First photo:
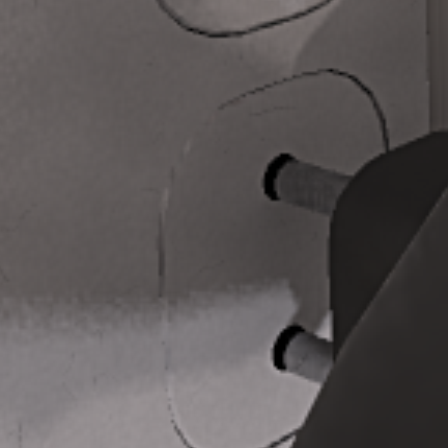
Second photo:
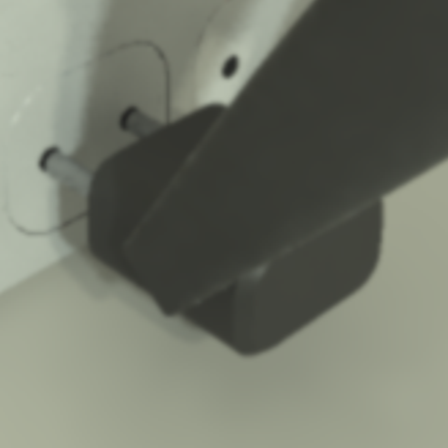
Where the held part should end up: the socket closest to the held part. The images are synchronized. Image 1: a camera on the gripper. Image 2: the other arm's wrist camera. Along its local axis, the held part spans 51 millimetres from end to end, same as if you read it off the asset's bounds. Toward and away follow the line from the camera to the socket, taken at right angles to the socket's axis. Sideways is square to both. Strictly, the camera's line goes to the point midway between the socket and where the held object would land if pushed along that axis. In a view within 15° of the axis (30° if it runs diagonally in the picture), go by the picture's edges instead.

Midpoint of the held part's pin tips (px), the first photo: [292, 266]
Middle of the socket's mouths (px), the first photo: [285, 263]
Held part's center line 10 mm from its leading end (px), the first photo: [360, 290]
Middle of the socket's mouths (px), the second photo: [90, 138]
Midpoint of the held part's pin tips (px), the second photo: [93, 140]
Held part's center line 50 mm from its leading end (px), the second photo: [313, 269]
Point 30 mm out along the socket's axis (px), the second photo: [213, 210]
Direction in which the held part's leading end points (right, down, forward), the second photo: [-0.65, -0.36, 0.67]
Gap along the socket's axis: 1 mm
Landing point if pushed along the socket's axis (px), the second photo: [89, 138]
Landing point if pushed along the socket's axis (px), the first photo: [285, 264]

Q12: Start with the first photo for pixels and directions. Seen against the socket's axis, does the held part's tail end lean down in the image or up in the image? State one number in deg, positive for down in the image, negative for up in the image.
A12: -0.2

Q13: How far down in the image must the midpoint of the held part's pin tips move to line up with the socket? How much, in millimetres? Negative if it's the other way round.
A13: 0

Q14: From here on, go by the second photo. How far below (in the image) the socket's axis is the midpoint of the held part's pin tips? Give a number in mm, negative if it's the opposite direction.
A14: 0

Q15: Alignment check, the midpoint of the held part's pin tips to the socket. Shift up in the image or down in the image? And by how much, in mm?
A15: 0 mm
